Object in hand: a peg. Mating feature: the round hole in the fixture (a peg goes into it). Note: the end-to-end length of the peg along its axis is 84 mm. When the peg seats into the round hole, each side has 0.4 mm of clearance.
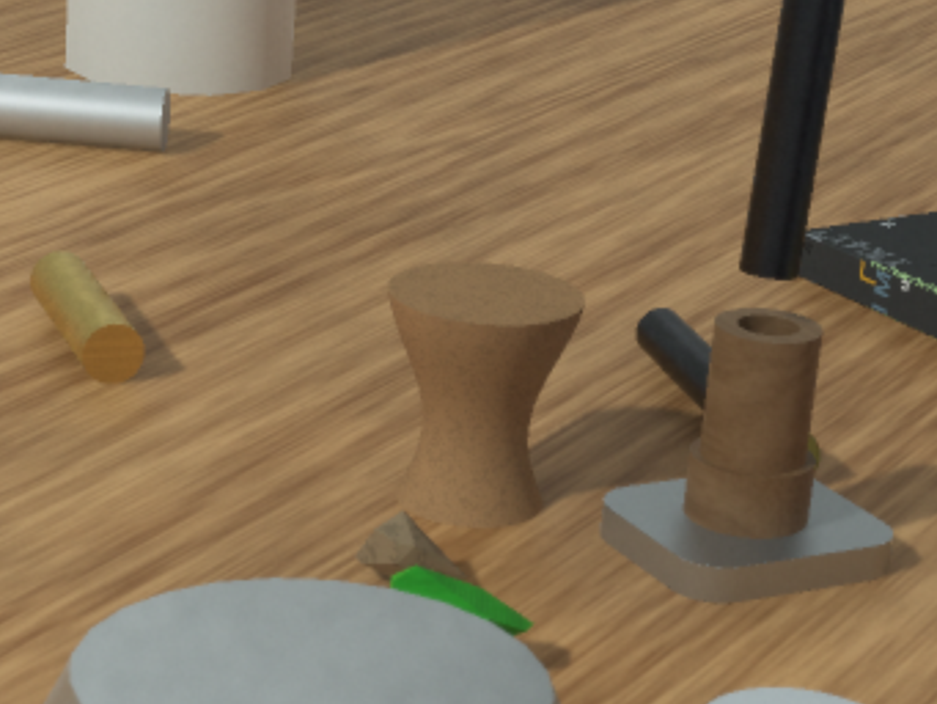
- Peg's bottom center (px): (768, 272)
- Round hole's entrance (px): (768, 325)
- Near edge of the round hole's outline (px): (767, 335)
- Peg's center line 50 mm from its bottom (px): (810, 20)
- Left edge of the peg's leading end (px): (738, 268)
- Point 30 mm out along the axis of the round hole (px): (786, 180)
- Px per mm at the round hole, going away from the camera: 1.6
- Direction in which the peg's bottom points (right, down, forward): [-0.12, 0.94, 0.32]
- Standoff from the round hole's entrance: 11 mm
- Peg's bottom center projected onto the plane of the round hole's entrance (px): (761, 327)
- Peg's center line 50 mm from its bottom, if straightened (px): (798, 23)
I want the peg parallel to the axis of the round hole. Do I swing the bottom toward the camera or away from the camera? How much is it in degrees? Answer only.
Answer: Away, 5.1 deg
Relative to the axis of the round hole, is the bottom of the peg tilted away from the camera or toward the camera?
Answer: Toward
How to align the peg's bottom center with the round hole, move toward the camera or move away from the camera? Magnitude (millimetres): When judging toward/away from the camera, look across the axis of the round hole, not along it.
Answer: Away, 2 mm
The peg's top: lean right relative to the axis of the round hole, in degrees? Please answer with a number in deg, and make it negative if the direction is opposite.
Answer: 2.4
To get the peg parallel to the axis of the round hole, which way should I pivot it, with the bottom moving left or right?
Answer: Right
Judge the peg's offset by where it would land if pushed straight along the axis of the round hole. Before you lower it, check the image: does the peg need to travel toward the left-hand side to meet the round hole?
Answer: No
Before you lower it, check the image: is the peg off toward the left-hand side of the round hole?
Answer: Yes
